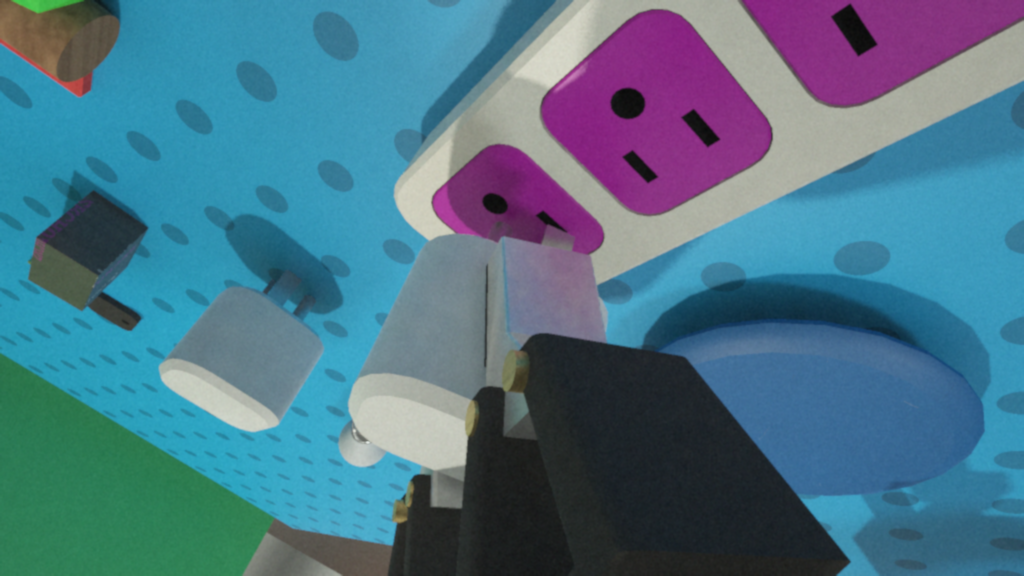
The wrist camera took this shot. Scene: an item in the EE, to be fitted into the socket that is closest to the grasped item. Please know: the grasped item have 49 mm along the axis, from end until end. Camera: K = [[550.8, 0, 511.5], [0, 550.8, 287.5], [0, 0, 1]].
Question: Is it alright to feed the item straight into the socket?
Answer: No. Swing the item's back end 2° left, pivoting on its tip. Turn it 20° clockwise, as seen from its back end. Move the item 4.0 mm left and 1.5 mm towards the camera. Then guide it straight in.

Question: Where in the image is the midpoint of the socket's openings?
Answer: (515, 221)

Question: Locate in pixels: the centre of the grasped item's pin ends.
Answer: (527, 239)

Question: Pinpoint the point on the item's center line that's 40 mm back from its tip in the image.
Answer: (472, 402)

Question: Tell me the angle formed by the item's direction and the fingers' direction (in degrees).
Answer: 16°

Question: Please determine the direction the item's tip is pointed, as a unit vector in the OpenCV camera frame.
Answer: [0.25, -0.75, 0.61]

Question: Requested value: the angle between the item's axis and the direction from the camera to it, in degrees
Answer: 47°

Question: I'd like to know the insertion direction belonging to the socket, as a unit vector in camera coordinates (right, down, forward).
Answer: [0.29, -0.73, 0.62]

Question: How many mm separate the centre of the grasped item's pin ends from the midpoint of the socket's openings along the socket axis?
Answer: 2.1 mm

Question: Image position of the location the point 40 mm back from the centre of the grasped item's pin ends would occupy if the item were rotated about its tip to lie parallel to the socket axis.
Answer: (464, 397)

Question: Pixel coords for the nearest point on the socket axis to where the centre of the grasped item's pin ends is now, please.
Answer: (512, 227)

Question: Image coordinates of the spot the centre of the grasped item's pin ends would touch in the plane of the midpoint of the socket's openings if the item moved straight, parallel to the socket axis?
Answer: (530, 233)
